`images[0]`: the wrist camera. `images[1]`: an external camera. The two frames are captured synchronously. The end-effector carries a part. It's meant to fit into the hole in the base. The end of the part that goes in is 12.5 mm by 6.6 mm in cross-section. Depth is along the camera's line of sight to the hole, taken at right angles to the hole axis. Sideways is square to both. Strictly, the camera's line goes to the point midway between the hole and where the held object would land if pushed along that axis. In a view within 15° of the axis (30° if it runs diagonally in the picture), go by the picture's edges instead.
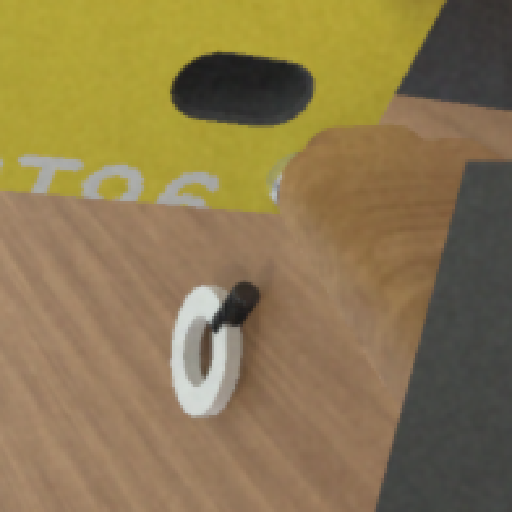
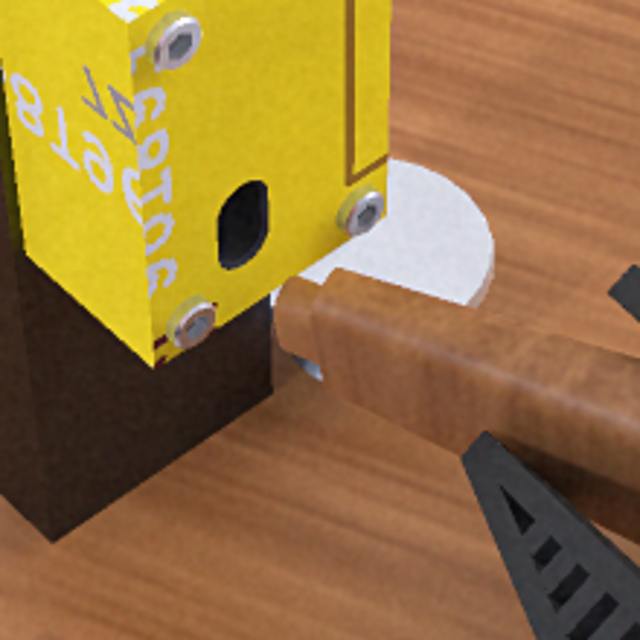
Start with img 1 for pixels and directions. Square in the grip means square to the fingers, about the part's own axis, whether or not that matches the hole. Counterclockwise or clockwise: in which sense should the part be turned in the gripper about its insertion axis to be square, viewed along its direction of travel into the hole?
Counterclockwise
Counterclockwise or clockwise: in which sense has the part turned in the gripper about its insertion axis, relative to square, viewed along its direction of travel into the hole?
Clockwise
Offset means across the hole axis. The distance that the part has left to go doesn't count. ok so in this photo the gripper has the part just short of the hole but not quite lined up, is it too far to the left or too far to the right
too far to the right
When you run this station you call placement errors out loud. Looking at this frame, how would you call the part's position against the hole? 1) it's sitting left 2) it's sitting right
2
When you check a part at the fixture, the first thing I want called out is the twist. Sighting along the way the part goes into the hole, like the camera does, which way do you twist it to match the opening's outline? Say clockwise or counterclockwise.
clockwise
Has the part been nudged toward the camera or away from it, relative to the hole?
Away from it
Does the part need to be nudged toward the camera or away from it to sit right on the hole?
Toward it
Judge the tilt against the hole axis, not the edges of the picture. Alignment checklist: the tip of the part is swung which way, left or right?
left
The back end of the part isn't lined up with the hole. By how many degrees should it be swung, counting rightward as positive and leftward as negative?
-11.0°
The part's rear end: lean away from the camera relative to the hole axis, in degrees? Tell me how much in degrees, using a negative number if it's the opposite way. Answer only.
-15.4
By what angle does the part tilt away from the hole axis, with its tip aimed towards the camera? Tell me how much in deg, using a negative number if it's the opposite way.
-15.4
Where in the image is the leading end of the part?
x=359, y=156
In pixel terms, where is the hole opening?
x=244, y=90
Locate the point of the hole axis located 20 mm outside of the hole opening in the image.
x=305, y=239
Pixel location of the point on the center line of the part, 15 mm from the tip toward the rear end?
x=429, y=223
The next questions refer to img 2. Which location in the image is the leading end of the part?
x=288, y=312
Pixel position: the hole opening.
x=243, y=225
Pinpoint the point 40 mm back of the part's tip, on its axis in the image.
x=582, y=429
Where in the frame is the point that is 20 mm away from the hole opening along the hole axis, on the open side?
x=352, y=315
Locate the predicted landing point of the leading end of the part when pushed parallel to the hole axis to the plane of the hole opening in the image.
x=246, y=276
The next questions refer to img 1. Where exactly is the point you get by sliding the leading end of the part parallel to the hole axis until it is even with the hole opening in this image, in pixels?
x=334, y=101
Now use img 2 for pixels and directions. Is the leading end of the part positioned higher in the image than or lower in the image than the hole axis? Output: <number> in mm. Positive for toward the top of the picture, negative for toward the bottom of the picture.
-4.7
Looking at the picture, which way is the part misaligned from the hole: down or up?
Down
